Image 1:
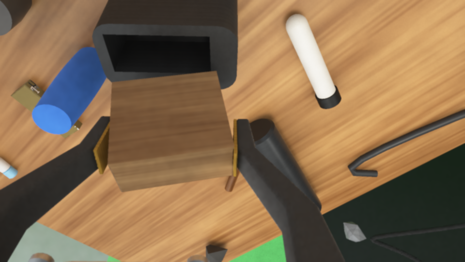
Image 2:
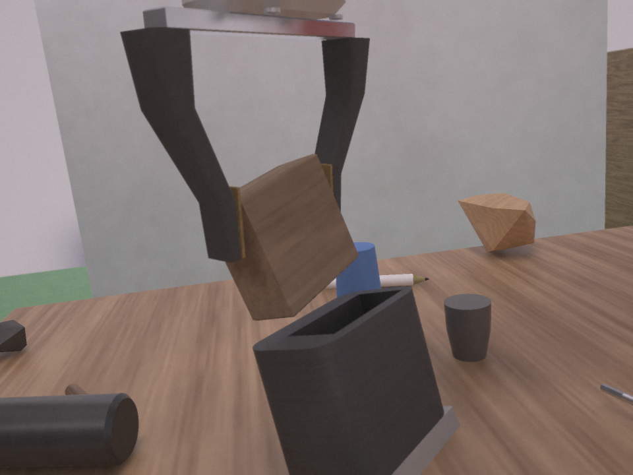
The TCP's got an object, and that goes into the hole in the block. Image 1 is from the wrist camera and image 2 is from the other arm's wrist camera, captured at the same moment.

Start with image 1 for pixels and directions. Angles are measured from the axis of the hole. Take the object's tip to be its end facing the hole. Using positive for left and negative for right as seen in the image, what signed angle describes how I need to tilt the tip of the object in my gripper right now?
-11°
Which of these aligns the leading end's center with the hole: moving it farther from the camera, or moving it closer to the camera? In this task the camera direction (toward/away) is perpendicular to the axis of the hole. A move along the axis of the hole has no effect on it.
Closer
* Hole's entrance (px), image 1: [159, 55]
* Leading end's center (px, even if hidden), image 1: [168, 91]
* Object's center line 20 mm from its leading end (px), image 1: [171, 122]
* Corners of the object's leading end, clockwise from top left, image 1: [114, 82], [214, 71], [214, 99], [124, 110]
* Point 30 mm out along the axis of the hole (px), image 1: [149, 99]
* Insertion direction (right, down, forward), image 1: [0.00, -0.77, 0.64]
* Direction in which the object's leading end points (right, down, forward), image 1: [-0.19, -0.77, 0.61]
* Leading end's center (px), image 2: [309, 288]
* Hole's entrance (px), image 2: [348, 311]
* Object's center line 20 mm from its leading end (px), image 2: [288, 242]
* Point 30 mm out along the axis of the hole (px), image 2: [327, 236]
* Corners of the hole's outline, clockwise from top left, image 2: [287, 336], [359, 294], [402, 289], [334, 334]
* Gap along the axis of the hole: 12.0 mm
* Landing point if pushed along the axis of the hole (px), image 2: [317, 317]
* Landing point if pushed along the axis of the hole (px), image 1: [171, 74]
